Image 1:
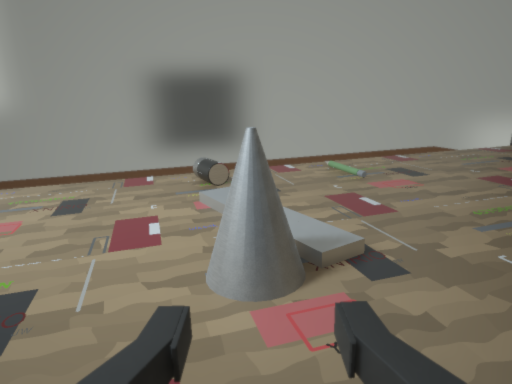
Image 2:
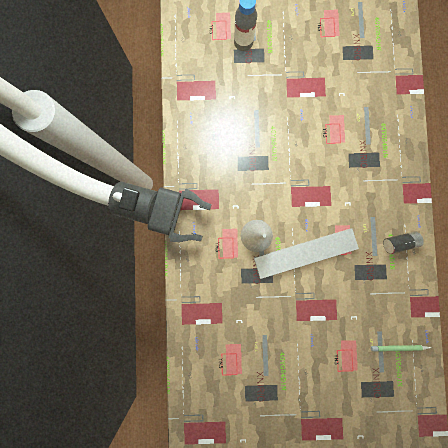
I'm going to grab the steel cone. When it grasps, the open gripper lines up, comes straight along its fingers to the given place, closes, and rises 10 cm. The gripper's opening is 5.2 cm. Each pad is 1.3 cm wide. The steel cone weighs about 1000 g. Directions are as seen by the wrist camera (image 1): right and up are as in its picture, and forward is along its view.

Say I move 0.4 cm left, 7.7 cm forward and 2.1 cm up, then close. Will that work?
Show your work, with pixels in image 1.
Open fingertips: [208, 237] and [297, 235]
Their height above the table: 3.9 cm
Way in: clear.
Between the pads: nothing. They close 0.3 cm short of it.
Answer: No
